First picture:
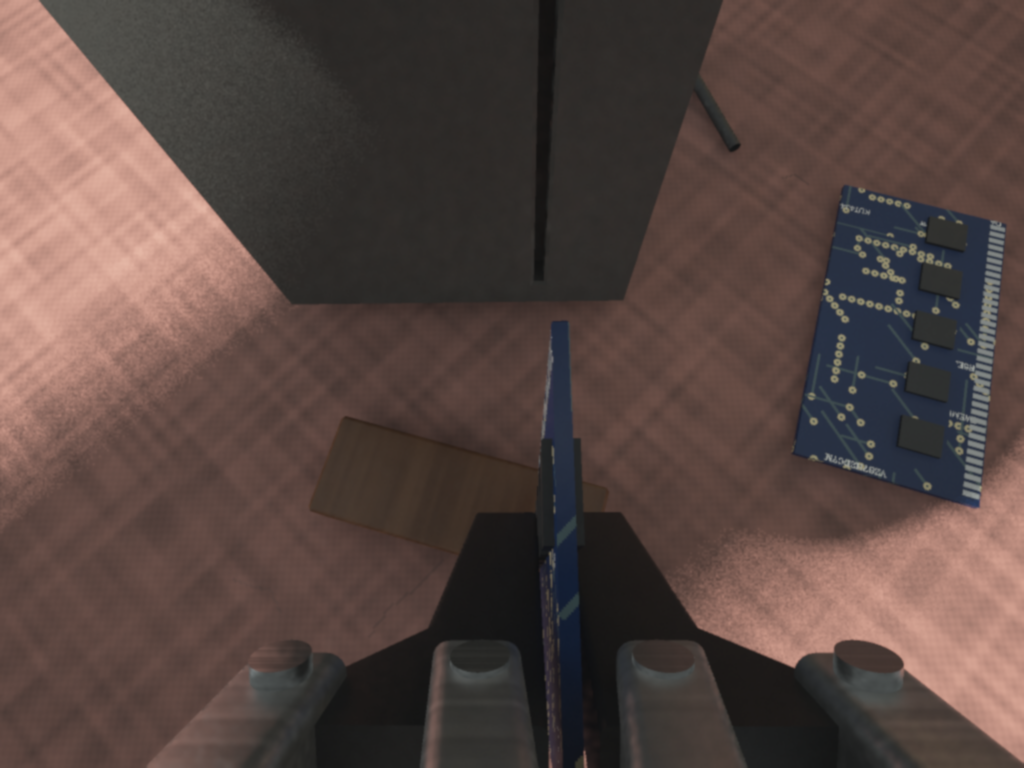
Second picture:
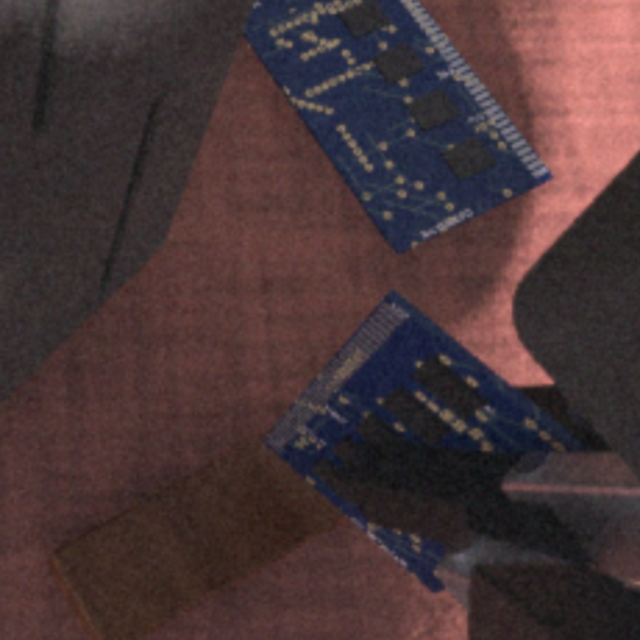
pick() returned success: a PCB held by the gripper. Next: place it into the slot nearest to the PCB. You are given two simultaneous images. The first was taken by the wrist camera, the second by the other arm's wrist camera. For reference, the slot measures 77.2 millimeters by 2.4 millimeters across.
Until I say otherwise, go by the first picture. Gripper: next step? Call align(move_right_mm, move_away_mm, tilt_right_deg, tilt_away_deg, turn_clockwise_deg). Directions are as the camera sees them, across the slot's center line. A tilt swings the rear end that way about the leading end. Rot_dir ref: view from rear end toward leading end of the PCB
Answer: align(0.0, -0.3, 0, 0, 0)
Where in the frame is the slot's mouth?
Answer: (542, 178)
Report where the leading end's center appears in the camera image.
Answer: (547, 425)
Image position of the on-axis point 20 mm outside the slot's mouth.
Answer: (544, 284)
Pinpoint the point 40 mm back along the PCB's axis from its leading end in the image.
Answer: (554, 726)
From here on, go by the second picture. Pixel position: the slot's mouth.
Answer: (125, 212)
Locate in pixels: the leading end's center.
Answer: (316, 377)
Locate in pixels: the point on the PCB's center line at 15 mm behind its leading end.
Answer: (387, 439)
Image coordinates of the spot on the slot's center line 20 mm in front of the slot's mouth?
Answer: (212, 286)
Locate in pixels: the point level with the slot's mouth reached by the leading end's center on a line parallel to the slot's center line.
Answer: (125, 213)
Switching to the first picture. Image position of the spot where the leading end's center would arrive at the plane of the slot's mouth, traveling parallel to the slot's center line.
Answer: (542, 179)
